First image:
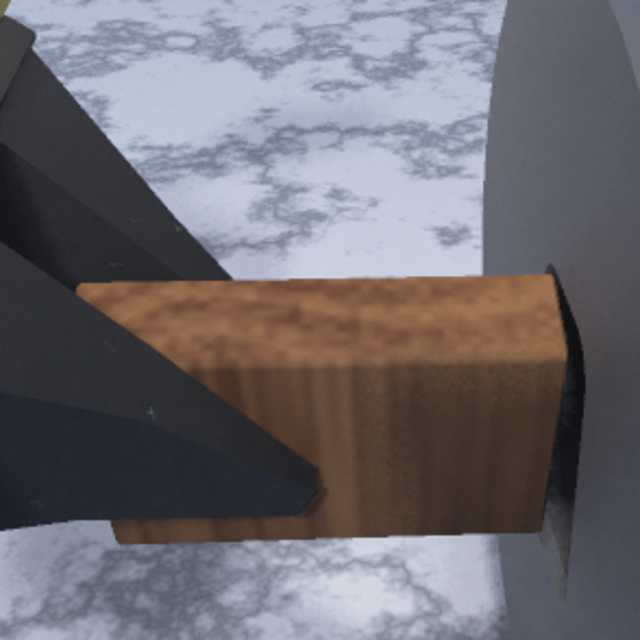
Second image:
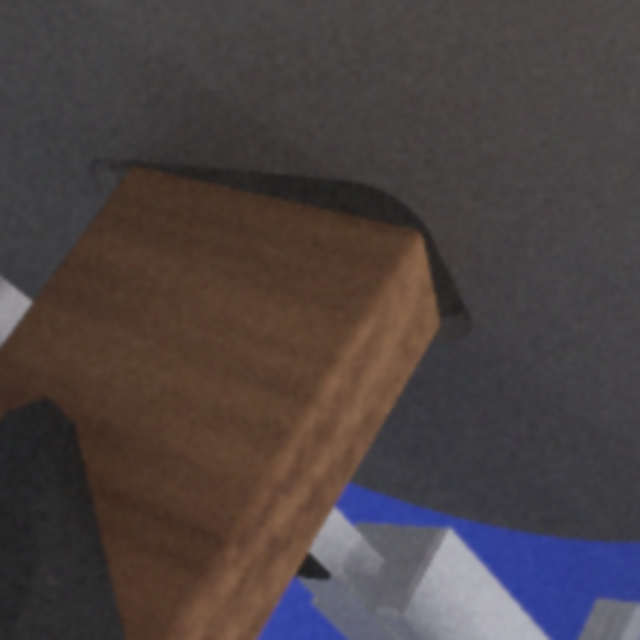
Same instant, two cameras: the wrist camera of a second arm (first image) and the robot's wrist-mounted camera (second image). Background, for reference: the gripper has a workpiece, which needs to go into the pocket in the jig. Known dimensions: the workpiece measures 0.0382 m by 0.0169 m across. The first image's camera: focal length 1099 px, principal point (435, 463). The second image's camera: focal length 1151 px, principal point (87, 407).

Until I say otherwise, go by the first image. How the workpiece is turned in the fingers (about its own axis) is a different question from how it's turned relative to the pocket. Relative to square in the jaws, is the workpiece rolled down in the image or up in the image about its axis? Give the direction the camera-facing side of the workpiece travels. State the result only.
down

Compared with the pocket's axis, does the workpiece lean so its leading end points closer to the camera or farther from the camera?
closer

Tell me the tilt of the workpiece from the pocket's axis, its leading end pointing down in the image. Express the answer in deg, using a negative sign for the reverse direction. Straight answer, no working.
3

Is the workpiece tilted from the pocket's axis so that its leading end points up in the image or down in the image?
down

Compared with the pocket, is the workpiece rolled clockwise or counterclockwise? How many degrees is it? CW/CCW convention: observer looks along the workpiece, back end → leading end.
clockwise, 10°

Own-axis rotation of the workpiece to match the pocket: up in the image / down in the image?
up
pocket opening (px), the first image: (554, 442)
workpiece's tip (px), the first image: (547, 410)
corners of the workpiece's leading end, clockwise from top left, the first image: (553, 274), (568, 356), (541, 532), (530, 453)
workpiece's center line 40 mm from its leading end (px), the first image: (270, 417)
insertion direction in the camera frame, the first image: [0.99, -0.08, 0.08]
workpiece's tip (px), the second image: (280, 241)
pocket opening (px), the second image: (266, 246)
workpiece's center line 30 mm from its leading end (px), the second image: (147, 445)
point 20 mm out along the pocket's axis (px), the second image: (184, 379)
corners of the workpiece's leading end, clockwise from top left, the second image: (133, 165), (419, 230), (439, 323), (172, 251)
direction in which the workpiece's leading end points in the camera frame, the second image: [0.54, -0.78, 0.31]
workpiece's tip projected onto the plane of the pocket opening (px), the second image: (284, 236)
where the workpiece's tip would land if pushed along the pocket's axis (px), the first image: (552, 410)

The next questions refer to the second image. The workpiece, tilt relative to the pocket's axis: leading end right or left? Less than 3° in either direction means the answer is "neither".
neither
